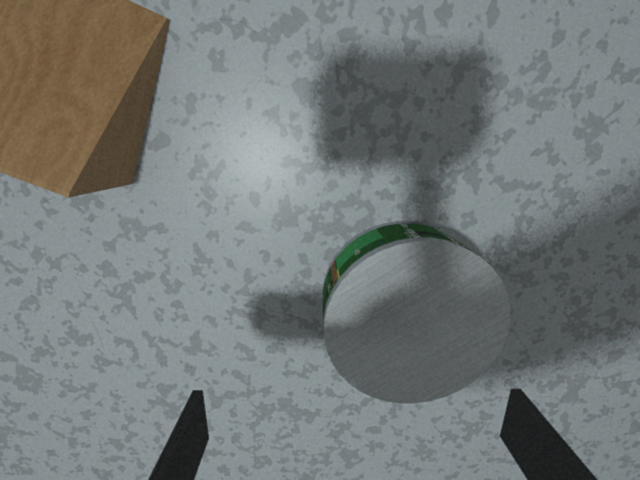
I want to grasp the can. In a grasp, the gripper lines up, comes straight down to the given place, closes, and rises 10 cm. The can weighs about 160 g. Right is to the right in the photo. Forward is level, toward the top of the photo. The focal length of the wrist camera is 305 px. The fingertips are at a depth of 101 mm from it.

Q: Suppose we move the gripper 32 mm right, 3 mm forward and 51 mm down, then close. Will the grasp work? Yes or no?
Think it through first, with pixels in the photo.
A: Open fingertips: (307, 319) and (508, 319)
Their height above the table: 25 mm
Way in: clear.
The fingers overlap it by 10 mm from their tips.
Width at the pads: 83 mm
Once gripped, the pads press on it head-on.
Weight: about 160 g
Center of mass: (405, 309), 1 mm horizontally from the middle of where it's gripped
The pads can hold that.
Answer: Yes

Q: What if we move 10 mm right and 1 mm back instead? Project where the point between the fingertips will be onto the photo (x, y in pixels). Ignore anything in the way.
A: (385, 416)

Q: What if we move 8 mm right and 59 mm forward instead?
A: (393, 242)

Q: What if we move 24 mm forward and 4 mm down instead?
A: (357, 344)

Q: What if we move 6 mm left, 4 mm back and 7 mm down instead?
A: (336, 406)
